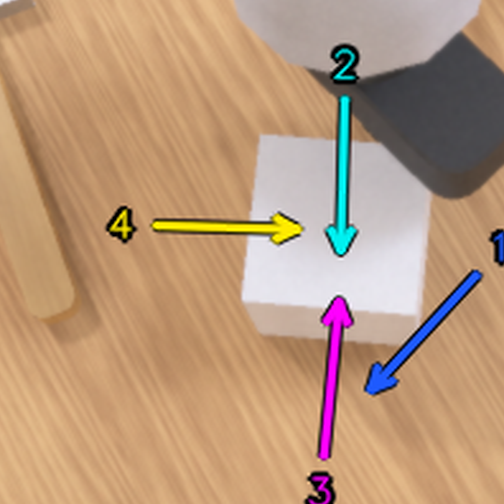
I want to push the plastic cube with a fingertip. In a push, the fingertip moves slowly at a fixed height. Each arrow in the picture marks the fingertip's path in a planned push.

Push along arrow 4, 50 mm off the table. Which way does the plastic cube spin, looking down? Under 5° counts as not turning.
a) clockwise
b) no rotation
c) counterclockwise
b
